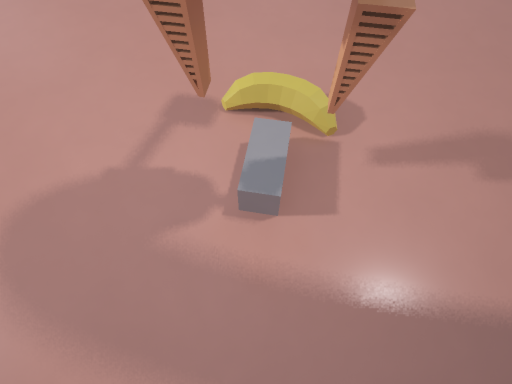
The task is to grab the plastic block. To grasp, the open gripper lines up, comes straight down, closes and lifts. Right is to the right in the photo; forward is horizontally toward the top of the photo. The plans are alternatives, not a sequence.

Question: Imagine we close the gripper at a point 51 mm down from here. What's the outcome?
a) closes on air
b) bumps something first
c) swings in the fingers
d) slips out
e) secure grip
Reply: a

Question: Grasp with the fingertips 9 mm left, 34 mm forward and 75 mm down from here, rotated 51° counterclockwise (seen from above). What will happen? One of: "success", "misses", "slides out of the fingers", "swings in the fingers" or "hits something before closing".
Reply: hits something before closing

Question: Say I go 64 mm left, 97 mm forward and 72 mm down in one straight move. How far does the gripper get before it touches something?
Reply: About 111 mm

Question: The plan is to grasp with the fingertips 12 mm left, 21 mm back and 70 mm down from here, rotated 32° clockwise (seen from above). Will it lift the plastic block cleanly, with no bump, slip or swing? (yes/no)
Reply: yes

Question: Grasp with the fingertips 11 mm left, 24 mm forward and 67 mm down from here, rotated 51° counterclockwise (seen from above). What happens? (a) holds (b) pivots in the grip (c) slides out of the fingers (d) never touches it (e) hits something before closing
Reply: c

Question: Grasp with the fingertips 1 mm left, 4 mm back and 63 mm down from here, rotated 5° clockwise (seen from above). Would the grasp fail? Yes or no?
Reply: No

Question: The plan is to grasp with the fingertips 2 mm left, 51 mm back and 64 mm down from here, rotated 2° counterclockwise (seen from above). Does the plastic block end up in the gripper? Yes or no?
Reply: No

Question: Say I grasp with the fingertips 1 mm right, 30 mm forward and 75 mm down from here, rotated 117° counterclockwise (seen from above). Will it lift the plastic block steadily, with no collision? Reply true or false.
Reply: false

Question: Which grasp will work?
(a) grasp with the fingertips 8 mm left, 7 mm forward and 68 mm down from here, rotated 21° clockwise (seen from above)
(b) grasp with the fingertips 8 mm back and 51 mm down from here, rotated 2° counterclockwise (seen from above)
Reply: (a)

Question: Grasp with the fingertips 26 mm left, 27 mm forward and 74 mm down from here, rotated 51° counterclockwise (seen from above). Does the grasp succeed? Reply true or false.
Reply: false

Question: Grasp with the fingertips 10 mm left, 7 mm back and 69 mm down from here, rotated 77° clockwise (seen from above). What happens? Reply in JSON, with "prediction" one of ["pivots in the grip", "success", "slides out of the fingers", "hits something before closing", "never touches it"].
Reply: {"prediction": "hits something before closing"}
